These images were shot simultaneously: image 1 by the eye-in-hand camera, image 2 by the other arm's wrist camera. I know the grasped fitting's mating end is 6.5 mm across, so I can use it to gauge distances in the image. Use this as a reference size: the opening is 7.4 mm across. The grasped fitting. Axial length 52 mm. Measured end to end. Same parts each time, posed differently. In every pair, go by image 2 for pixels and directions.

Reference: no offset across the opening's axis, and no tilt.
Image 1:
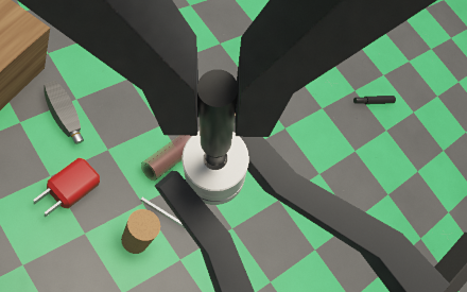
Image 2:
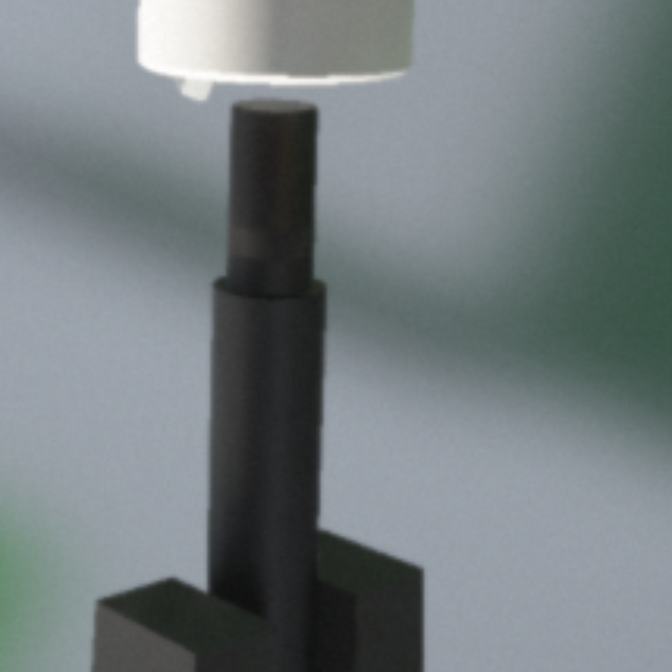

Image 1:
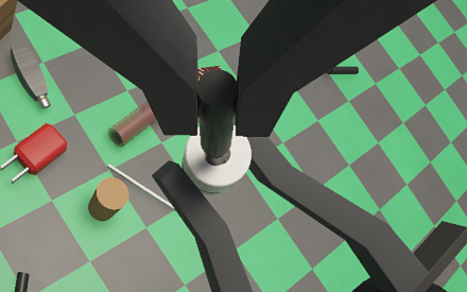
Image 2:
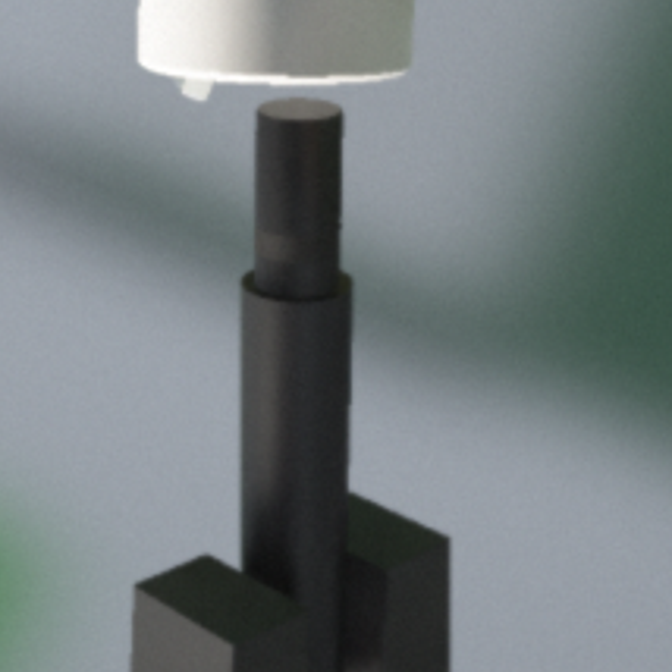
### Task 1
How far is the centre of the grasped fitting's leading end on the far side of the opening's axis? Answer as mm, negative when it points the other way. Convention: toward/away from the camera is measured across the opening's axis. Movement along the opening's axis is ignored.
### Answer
-0.2
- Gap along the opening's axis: 3.1 mm

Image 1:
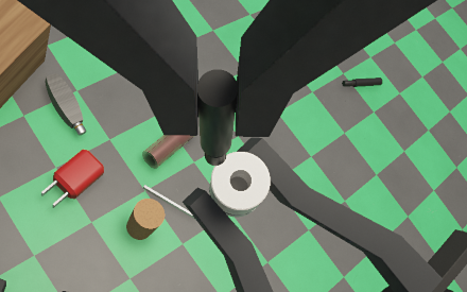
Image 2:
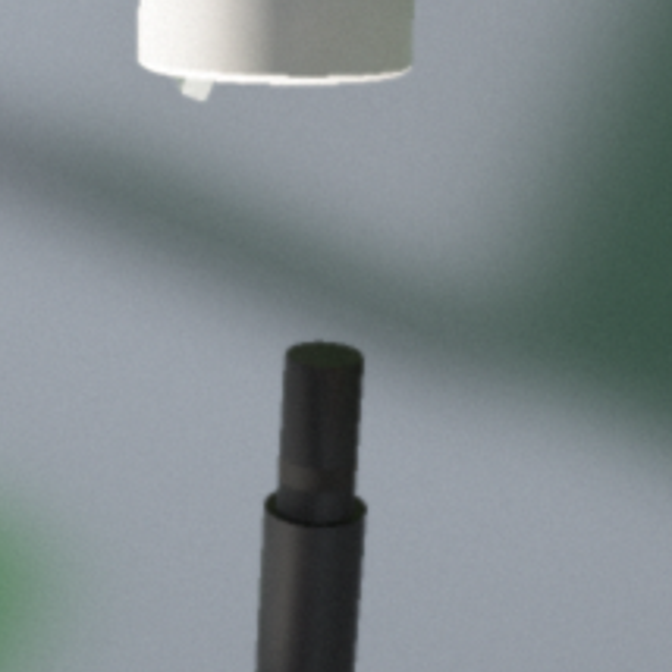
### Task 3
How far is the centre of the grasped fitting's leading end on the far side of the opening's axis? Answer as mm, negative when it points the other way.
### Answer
8.9
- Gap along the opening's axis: 24.5 mm
